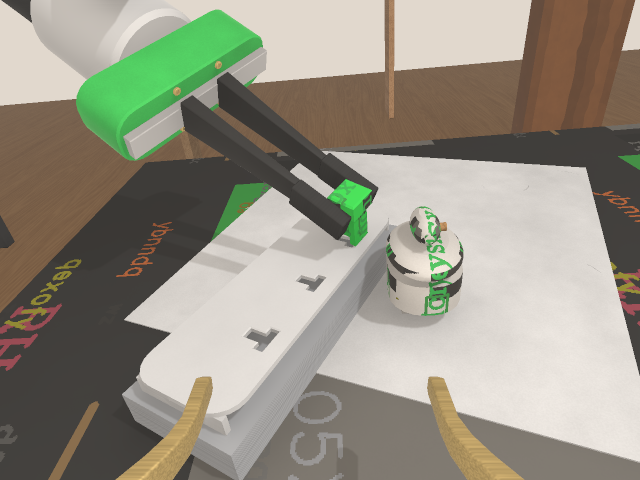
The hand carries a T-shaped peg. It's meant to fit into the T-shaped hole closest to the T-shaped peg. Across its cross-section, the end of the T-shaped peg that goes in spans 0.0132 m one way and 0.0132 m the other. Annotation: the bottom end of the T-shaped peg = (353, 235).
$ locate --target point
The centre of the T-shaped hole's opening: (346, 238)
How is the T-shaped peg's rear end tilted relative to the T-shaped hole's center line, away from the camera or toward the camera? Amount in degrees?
toward, 17°

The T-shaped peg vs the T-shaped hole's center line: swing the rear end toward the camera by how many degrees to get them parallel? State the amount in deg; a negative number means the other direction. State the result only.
-17

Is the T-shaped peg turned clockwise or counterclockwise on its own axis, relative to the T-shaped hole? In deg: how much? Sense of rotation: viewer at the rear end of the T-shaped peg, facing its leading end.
clockwise, 11°

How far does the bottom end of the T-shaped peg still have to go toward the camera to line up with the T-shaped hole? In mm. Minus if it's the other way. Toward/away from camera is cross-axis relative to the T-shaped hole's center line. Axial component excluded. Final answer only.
-2

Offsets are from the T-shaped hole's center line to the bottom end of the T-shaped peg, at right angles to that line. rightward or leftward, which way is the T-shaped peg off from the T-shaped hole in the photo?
rightward

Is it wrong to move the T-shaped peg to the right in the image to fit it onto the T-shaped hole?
Yes

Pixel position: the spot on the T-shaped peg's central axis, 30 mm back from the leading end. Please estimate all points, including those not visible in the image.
(350, 201)

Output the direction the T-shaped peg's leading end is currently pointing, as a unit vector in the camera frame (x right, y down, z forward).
[0.12, 0.65, 0.75]

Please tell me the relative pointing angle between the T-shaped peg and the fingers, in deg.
70°

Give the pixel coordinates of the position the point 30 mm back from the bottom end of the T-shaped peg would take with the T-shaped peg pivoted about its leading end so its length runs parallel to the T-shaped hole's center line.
(350, 192)

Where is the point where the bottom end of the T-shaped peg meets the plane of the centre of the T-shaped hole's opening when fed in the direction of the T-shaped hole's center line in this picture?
(353, 240)
